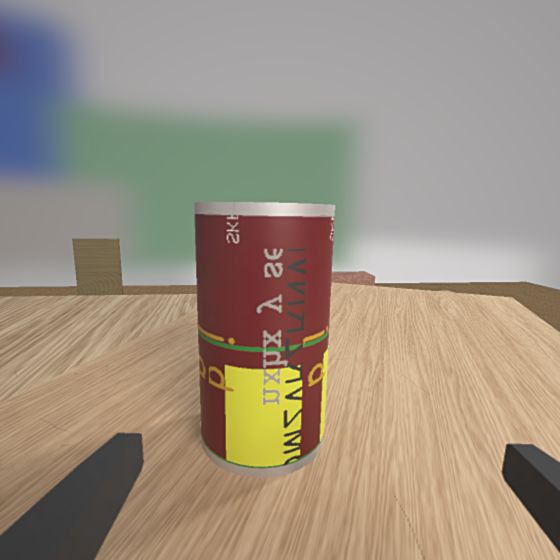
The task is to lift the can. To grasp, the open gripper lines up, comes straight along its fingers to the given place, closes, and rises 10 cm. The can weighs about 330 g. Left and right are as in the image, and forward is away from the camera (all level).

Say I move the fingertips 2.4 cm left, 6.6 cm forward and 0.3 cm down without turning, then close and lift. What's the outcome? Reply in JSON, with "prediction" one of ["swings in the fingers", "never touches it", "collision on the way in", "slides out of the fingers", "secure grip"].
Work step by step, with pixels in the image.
Open fingertips: [146, 349] and [349, 354]
Their height above the table: 5.8 cm
Way in: clear.
The fingers overlap it by 0.5 cm from their tips.
They meet a corner or a slope.
That's too steep for friction to hold.
Answer: {"prediction": "slides out of the fingers"}

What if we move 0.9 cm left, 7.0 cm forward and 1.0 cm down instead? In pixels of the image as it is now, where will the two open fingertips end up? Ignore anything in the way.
[185, 361] and [380, 366]

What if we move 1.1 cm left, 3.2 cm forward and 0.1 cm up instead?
[147, 381] and [409, 388]

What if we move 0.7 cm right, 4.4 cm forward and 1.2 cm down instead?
[208, 399] and [442, 405]

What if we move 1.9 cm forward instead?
[167, 406] and [463, 413]
